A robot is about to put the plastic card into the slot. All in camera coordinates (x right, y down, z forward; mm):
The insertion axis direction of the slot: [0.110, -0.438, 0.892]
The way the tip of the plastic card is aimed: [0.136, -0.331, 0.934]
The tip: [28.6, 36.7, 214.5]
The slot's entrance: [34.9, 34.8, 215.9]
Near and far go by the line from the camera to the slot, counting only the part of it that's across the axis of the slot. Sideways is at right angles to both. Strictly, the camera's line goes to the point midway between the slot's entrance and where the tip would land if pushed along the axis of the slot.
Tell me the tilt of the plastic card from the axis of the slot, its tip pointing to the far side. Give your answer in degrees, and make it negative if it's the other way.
7
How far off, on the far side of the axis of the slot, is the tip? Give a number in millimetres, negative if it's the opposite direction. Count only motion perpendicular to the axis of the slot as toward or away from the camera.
0.5
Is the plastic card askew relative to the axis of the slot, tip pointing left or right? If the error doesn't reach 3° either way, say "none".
none
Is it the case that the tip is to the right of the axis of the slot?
no
